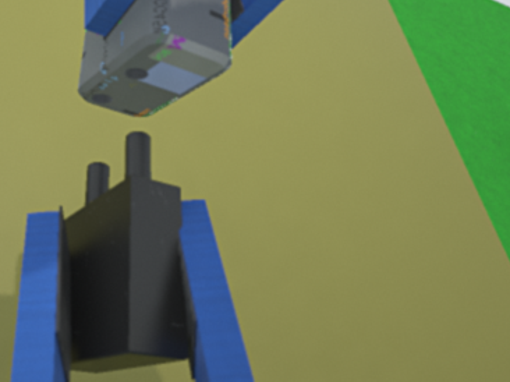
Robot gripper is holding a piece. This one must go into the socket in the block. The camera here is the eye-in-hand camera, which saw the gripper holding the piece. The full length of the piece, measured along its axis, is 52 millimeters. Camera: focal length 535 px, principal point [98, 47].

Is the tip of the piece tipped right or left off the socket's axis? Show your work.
Tip at [117, 151]
50 mm back along its center line: [111, 354]
If it were straight, that would be at [100, 354]
The difference has a component of 10.3 px right
At about 4.34 px/mm, that's 10.3 / 4.34 = 2.4 mm
Its tail end leans asin(2.4 / 50) = 3° that way, so its tip points left
So: left
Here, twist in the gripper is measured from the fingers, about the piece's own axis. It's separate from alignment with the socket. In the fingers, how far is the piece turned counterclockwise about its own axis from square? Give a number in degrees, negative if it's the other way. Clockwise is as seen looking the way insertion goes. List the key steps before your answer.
Across its tip, its midline runs from [106, 148] to [127, 154]
Square in the fingers, that would run from [105, 151] to [129, 151]
So it's rolled about 31° clockwise
So: -31
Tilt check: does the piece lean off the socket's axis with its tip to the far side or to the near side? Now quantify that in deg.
far side, 6°
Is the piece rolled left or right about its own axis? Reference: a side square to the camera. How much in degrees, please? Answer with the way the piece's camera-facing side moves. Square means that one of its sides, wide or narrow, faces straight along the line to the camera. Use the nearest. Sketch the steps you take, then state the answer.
Across its tip, its midline runs from [106, 148] to [127, 154]
Square to the camera, that would run from [105, 151] to [129, 152]
So it's rolled about 28° right
So: right, 28°
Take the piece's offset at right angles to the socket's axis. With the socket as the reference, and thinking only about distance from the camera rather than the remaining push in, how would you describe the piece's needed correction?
Further from the camera
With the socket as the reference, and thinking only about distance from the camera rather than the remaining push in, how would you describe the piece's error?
Closer to the camera than the target
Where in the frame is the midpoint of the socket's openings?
[118, 87]
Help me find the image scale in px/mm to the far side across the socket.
1.4
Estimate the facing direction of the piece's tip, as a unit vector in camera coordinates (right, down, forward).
[0.05, -0.80, 0.59]
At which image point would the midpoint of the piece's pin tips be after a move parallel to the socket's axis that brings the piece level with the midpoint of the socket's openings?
[124, 69]
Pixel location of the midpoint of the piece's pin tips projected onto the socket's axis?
[111, 165]
